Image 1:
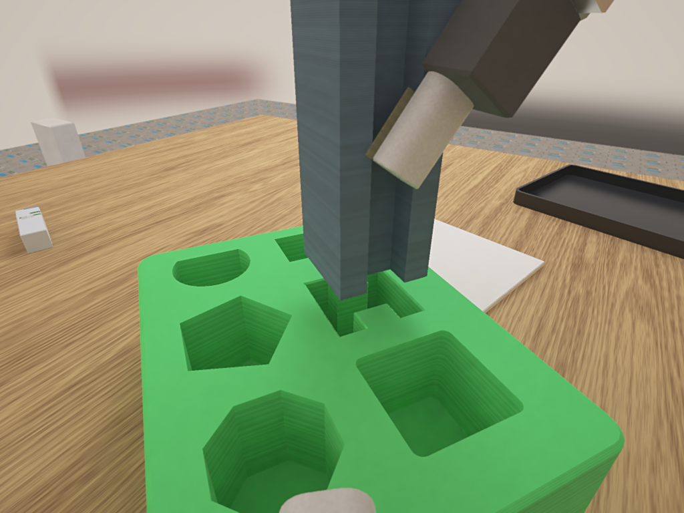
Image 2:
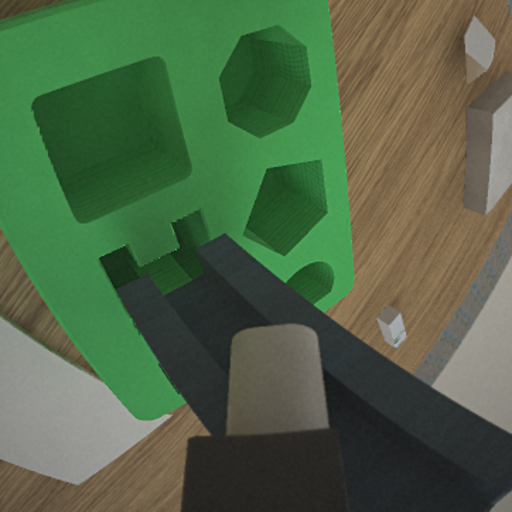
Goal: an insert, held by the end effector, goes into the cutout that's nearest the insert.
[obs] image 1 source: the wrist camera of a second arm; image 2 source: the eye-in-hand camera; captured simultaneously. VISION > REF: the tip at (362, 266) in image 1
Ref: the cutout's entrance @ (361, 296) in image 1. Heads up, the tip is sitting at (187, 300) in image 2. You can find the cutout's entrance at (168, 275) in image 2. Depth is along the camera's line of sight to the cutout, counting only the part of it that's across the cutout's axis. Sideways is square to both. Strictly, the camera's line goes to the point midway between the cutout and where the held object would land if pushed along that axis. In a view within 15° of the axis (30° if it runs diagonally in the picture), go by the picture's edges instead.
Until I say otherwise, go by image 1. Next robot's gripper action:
It's lined up and straight, so guide it straight in.
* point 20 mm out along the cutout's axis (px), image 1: (362, 258)
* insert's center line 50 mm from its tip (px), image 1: (366, 151)
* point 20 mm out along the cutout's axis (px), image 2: (193, 307)
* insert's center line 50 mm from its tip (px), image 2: (280, 401)
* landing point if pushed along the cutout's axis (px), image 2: (168, 275)
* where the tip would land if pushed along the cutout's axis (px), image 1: (361, 296)

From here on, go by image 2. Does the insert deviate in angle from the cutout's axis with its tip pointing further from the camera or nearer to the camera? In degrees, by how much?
0°
